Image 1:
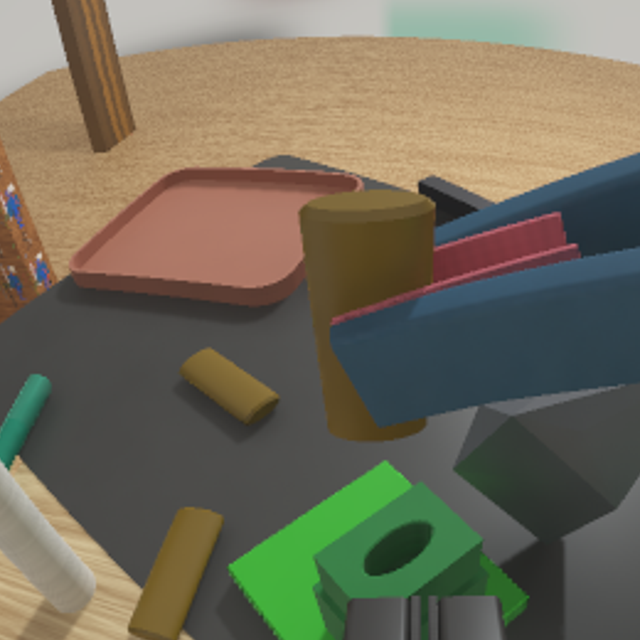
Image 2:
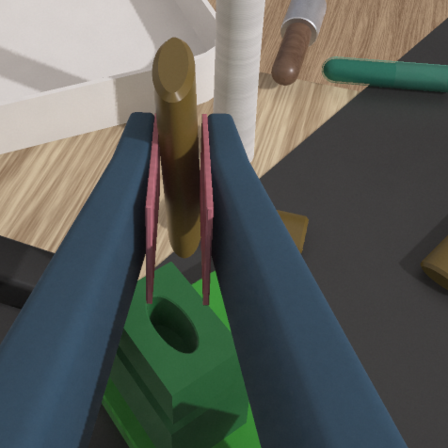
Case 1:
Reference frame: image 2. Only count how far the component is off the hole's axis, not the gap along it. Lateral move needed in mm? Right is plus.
-4.1 mm

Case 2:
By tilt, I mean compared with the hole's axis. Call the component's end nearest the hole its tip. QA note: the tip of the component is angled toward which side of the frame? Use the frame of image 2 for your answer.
Right

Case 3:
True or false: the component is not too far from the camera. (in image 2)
False

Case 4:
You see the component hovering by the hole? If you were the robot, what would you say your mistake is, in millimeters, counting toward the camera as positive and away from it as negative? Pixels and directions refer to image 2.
-2.3 mm

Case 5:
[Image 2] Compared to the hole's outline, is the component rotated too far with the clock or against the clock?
with

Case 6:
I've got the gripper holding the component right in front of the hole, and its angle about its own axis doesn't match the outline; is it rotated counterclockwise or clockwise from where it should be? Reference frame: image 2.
It's rotated 35.7° clockwise from where it should be.
